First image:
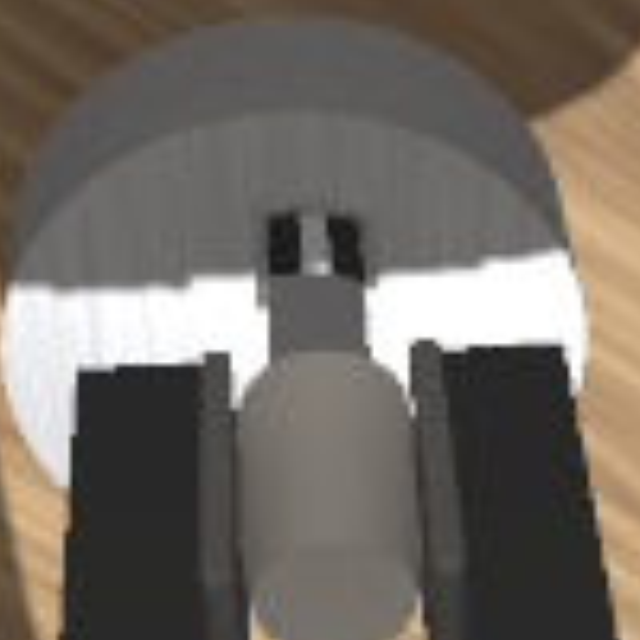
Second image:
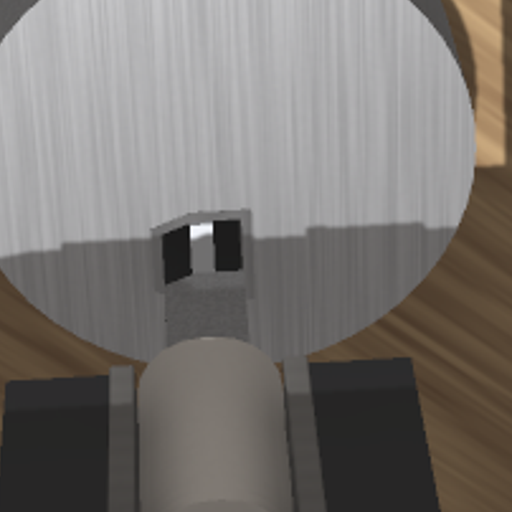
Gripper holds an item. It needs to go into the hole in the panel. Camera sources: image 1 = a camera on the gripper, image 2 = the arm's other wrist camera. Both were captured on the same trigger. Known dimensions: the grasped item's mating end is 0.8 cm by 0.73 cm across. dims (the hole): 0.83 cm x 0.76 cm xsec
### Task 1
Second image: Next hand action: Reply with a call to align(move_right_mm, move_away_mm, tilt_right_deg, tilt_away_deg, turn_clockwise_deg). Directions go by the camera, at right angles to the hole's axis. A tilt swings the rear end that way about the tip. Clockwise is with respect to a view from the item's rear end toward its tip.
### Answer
align(0.0, 0.0, 0, 0, 0)
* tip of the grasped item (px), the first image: (317, 312)
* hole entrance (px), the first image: (314, 254)
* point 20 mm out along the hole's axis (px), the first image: (323, 412)
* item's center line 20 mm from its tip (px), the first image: (327, 480)
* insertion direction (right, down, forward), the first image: [-0.05, -0.45, 0.89]
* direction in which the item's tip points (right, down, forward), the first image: [-0.05, -0.45, 0.89]
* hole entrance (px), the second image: (202, 257)
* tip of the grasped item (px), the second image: (205, 306)
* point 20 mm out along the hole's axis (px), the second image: (210, 389)
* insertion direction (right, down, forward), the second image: [-0.05, -0.45, 0.89]
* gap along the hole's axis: 7.8 mm
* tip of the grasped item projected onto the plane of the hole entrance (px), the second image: (202, 257)
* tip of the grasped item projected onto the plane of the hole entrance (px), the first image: (314, 253)
